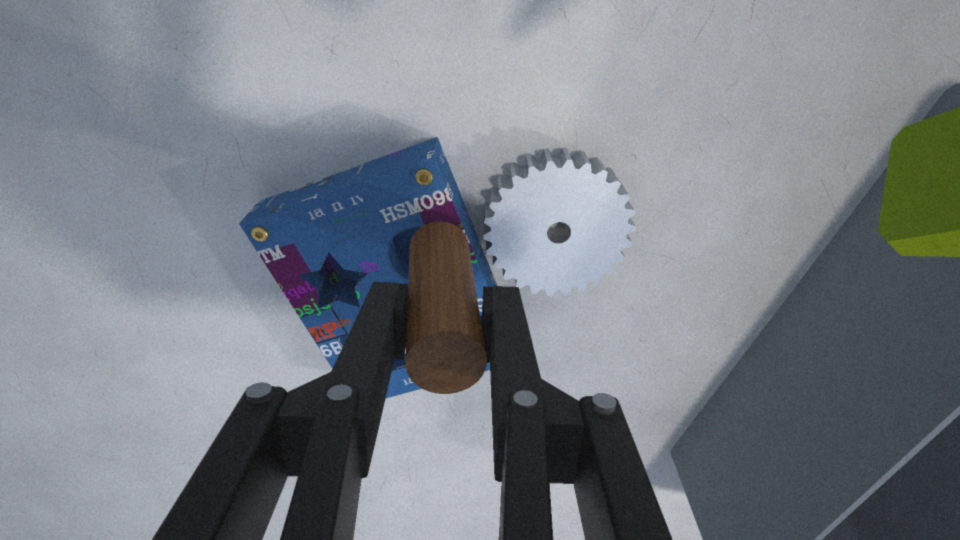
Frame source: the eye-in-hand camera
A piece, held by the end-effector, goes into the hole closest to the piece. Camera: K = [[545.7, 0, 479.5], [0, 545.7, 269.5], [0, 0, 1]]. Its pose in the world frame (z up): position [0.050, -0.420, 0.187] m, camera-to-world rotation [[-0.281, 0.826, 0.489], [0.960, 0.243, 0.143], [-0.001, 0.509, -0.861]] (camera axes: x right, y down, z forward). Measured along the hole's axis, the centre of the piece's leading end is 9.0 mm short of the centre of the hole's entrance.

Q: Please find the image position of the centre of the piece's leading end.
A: (439, 248)

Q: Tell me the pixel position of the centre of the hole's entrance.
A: (420, 256)

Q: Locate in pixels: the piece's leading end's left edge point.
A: (410, 244)

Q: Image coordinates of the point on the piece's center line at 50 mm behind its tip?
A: (445, 340)

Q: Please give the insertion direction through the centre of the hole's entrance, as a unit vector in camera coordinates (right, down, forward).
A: [0.00, -0.51, 0.86]

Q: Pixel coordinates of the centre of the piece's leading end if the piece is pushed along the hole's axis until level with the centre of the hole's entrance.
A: (441, 236)

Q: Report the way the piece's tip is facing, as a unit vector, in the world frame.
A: [0.02, -0.09, -1.00]

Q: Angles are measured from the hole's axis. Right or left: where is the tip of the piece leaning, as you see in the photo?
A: left

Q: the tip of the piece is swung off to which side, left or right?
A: left

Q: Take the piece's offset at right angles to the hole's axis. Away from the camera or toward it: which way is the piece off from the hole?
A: toward

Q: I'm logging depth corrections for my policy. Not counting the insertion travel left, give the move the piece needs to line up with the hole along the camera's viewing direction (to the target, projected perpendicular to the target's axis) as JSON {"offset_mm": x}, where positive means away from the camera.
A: {"offset_mm": 9.6}

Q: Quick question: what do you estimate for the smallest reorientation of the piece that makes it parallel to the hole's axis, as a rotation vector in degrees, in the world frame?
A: [5, 1, 0]

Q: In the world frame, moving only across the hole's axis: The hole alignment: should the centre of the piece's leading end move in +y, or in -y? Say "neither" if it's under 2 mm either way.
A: -y

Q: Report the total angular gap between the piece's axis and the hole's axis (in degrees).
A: 5°
